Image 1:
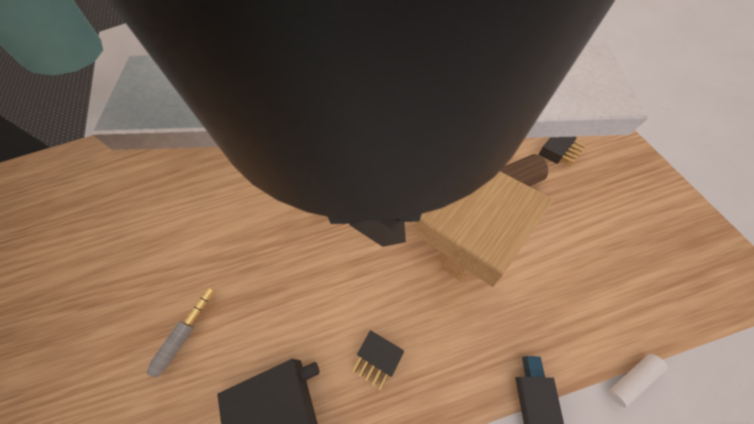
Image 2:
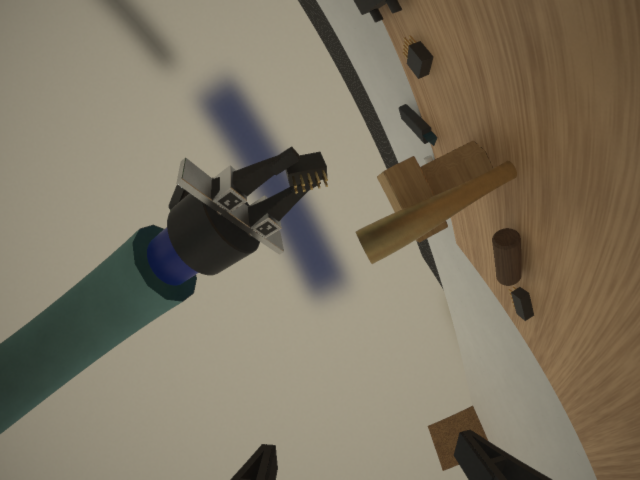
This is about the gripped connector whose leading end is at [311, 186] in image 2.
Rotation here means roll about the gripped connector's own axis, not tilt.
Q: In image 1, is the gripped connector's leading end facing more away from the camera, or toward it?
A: Away
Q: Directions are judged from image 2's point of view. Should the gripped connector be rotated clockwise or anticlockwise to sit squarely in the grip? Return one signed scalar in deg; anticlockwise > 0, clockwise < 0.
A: 28
